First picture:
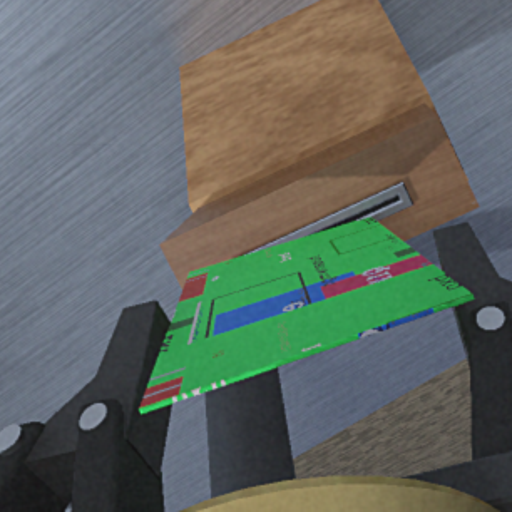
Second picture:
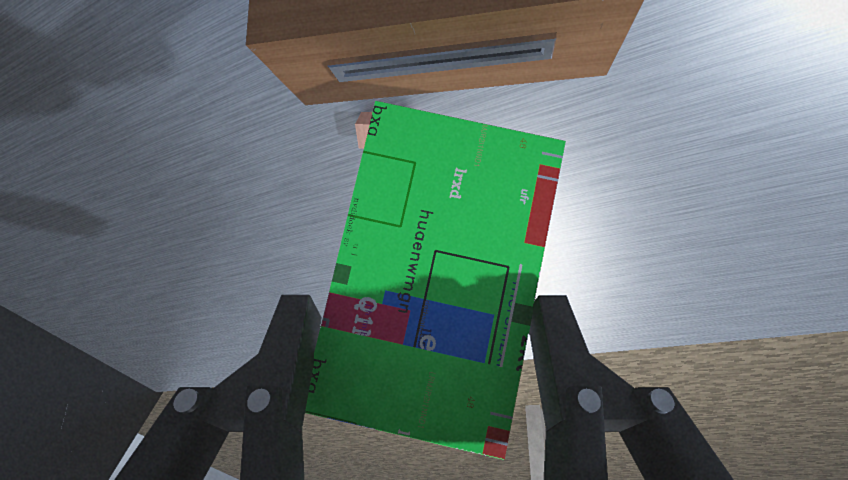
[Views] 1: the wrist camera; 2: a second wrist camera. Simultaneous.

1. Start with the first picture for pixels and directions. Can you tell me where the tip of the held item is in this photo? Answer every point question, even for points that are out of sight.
[282, 244]

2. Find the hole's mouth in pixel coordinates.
[320, 234]

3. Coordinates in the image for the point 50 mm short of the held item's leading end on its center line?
[296, 290]

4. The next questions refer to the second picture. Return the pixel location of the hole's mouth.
[437, 63]

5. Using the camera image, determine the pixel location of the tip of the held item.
[469, 120]

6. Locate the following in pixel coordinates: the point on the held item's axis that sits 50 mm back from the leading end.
[431, 297]

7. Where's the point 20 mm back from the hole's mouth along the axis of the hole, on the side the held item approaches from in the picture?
[438, 132]

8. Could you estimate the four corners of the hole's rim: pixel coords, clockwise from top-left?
[344, 72], [539, 49], [538, 54], [346, 75]

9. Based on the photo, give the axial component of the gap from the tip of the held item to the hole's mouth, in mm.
15 mm

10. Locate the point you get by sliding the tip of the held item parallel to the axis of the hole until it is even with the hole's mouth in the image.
[469, 71]

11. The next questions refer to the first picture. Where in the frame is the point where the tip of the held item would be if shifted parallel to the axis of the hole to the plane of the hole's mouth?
[289, 230]

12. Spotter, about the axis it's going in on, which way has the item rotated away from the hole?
Clockwise

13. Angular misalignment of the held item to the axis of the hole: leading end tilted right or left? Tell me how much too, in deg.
Left, 8°

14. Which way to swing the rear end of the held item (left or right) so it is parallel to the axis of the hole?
Left

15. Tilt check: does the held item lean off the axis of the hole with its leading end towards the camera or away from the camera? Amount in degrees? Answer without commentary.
Away, 10°

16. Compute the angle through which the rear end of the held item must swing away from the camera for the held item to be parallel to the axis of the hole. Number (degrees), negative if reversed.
10

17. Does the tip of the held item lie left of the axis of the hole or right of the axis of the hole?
Left
